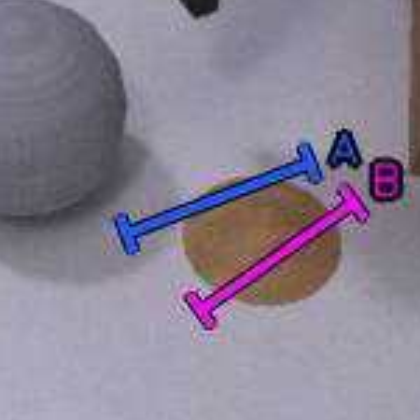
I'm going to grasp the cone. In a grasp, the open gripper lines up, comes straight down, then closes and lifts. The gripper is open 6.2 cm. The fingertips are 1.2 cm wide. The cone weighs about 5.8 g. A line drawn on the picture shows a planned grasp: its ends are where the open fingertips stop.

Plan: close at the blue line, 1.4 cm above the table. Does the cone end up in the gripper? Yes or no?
No
